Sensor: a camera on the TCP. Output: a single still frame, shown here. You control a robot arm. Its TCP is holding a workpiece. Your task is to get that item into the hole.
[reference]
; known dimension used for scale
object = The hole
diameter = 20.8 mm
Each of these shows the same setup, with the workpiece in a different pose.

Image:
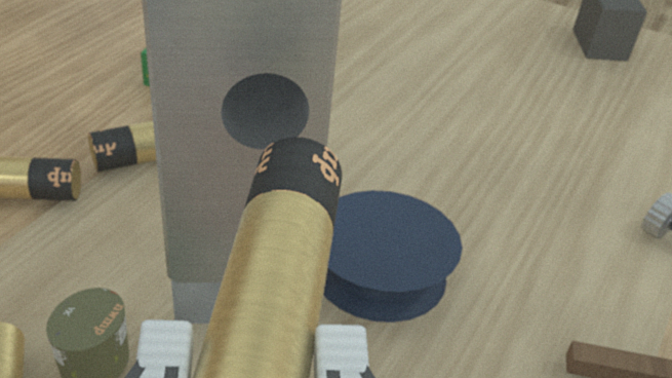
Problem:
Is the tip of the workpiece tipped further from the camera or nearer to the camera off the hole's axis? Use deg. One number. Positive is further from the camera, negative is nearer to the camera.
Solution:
1

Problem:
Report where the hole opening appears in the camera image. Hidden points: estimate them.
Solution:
[265, 112]

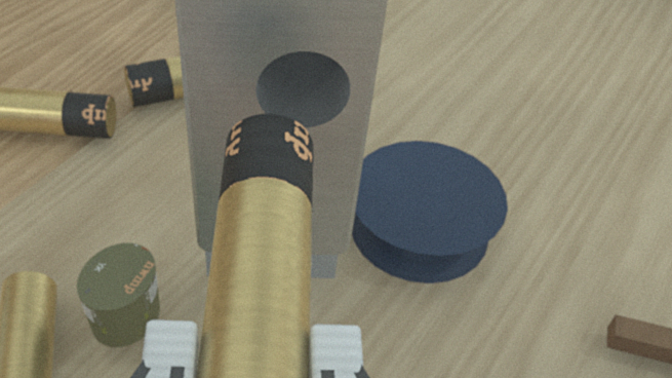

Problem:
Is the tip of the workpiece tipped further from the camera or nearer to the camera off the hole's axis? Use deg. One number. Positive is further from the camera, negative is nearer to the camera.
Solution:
0

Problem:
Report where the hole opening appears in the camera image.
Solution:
[303, 91]

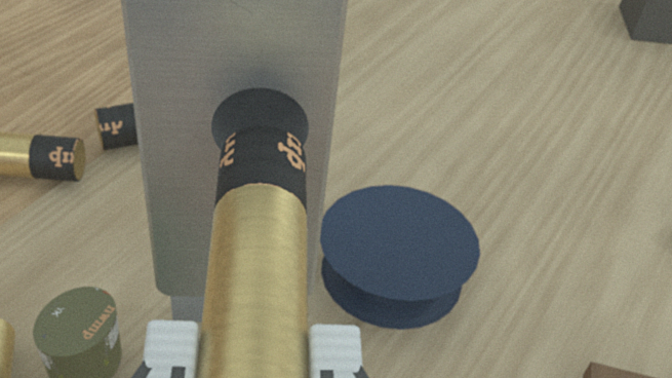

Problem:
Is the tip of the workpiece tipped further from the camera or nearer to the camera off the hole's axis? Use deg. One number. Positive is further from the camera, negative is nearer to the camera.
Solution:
1

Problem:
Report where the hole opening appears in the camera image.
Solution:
[260, 129]

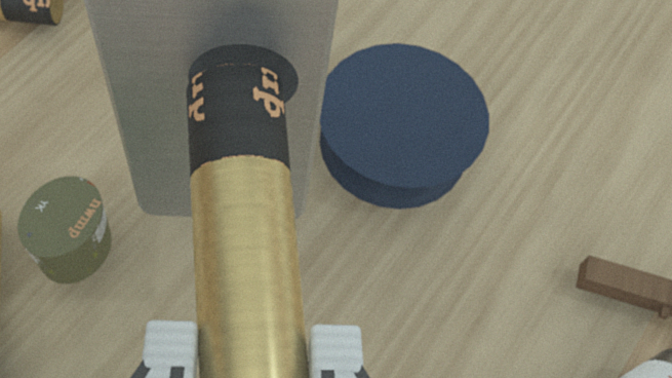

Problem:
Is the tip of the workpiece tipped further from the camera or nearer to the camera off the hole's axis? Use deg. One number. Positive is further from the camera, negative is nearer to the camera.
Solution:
-6

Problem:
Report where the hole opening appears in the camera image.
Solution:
[243, 81]

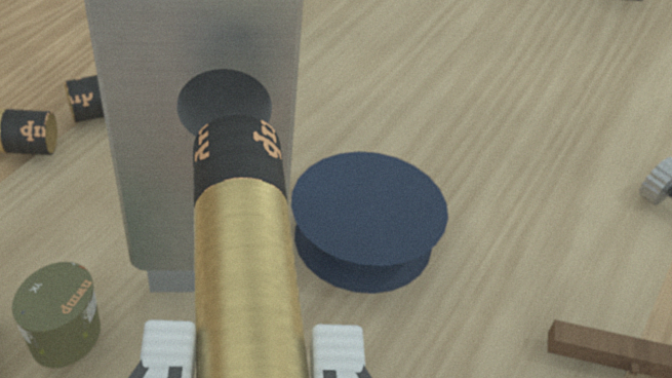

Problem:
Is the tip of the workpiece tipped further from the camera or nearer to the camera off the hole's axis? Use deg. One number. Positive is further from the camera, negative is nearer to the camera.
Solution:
0

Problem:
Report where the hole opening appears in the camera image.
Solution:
[224, 108]

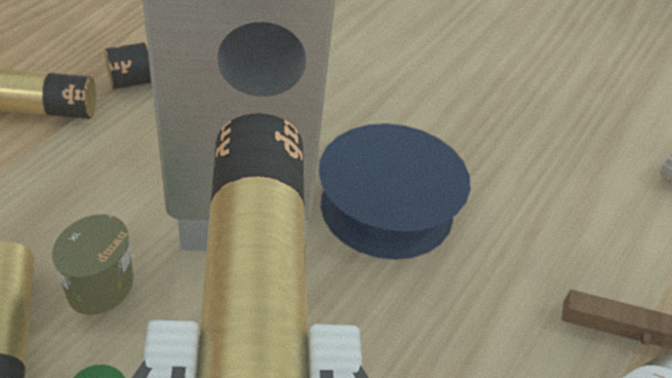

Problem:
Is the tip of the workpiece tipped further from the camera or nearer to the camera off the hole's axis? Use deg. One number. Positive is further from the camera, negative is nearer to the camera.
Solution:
0

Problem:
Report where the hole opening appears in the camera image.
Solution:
[261, 61]

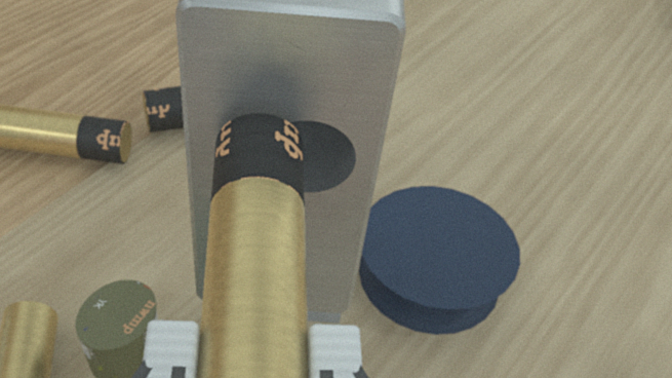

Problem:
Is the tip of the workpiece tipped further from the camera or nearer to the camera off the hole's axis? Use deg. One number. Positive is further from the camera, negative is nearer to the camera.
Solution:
0

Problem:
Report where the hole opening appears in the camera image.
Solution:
[307, 158]

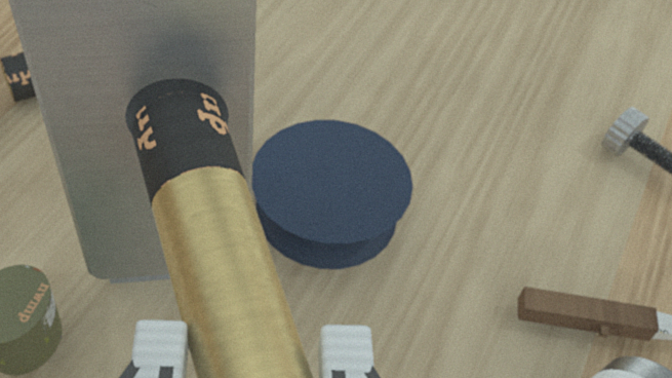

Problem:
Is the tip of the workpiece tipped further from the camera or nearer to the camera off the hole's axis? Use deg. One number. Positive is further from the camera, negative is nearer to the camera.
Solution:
-5

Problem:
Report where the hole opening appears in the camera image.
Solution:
[177, 118]
